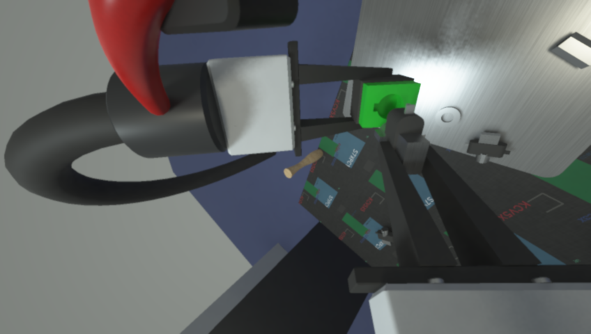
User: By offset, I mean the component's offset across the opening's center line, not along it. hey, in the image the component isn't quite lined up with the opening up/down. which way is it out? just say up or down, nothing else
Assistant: down
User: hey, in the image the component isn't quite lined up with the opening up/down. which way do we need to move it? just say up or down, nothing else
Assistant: up
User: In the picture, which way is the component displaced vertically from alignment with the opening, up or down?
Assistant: Down
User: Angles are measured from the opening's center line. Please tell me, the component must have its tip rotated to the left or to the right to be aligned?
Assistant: To the left.
